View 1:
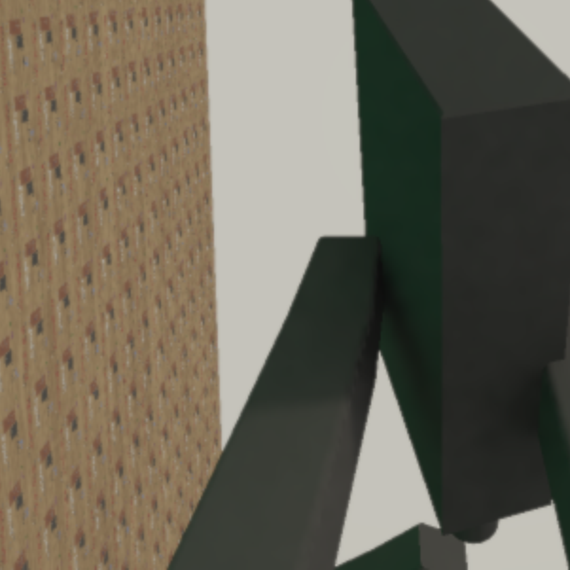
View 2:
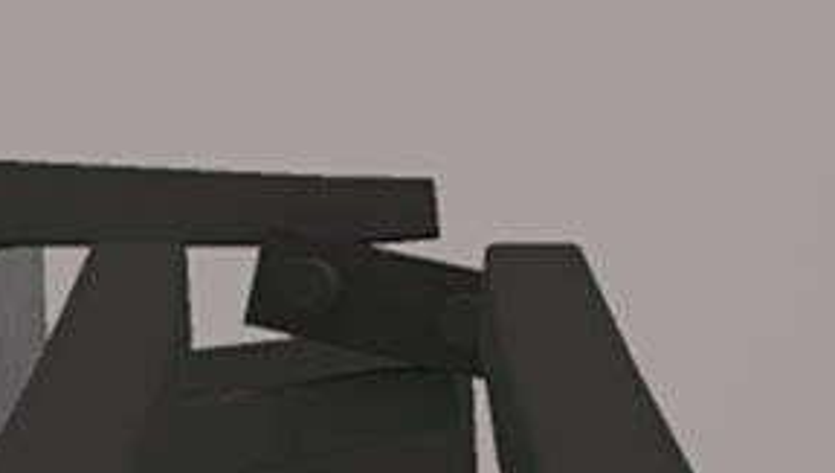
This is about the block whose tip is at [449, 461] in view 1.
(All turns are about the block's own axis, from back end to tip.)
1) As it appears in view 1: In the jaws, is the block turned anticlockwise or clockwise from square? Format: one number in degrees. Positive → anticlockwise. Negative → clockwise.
17
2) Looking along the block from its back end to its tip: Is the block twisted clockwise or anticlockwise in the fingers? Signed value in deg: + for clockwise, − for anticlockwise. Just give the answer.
-17
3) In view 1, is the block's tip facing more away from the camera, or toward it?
Away
